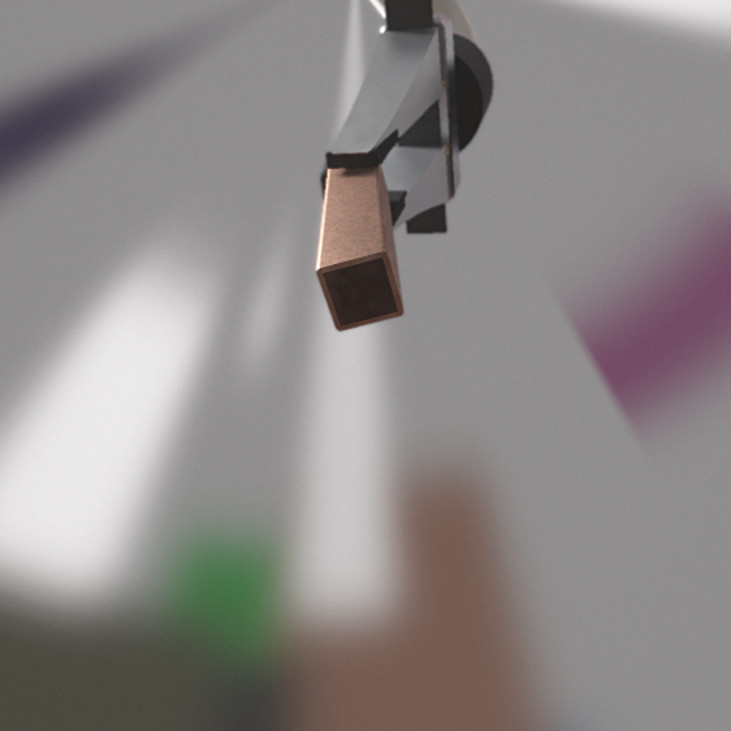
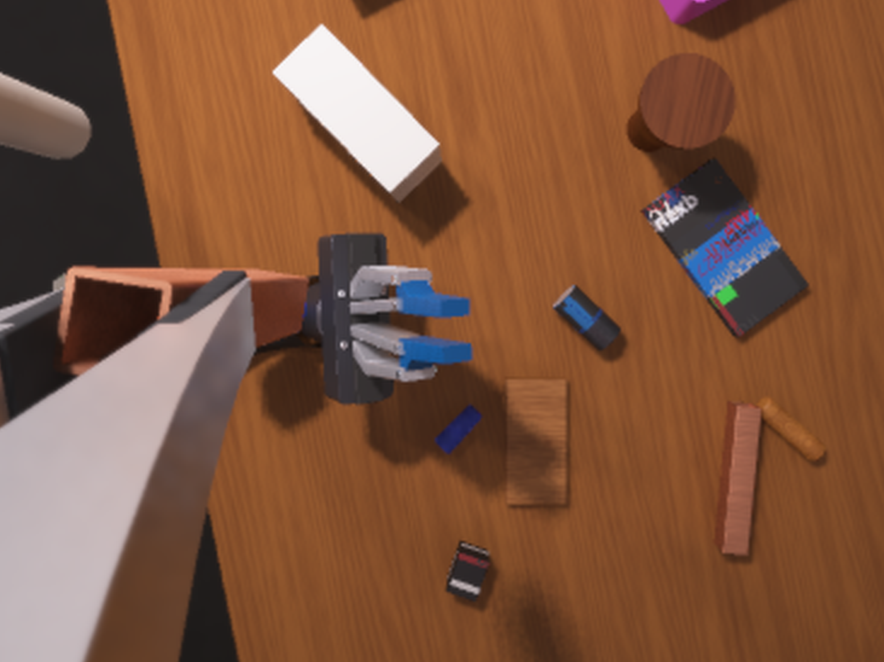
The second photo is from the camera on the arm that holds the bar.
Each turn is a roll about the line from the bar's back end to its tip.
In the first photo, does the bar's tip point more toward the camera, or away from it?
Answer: Toward
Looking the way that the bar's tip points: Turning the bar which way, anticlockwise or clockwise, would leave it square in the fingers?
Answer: Anticlockwise
